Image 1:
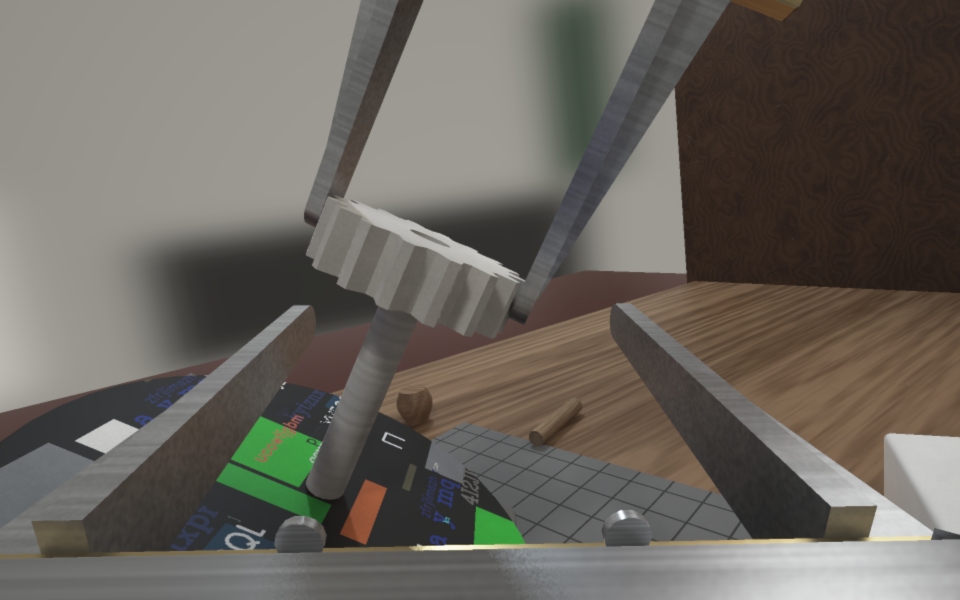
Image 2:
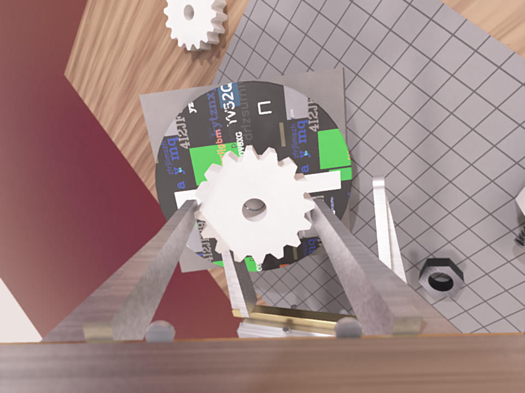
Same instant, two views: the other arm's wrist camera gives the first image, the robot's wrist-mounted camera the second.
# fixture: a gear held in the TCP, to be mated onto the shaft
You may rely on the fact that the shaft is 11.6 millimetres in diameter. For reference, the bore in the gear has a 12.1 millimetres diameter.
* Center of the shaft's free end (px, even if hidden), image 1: x=407, y=291
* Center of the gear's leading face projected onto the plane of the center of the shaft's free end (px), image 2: x=254, y=199
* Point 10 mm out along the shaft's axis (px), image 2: x=254, y=206
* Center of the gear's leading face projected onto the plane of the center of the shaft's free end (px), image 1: x=407, y=291
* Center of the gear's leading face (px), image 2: x=254, y=200
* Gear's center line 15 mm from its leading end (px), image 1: x=429, y=241
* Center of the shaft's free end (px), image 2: x=254, y=200
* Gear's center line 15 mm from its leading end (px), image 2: x=254, y=209

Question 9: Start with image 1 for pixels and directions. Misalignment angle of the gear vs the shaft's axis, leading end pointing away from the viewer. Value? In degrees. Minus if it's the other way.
-0.3

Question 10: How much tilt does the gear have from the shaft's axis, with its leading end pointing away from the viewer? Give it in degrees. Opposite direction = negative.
-0.3
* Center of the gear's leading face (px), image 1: x=408, y=290
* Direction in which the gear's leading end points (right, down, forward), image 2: [-0.03, -0.29, 0.96]
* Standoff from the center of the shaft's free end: 0.3 mm
